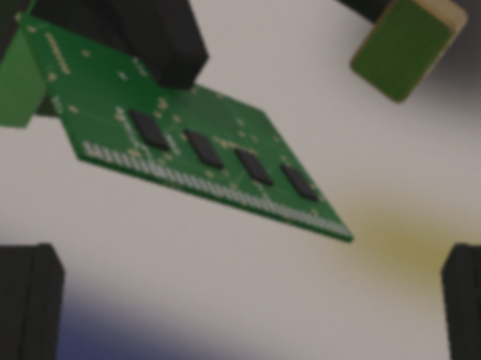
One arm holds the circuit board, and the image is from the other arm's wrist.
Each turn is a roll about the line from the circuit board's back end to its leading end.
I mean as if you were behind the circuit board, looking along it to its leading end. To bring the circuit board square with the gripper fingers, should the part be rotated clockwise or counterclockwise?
Clockwise
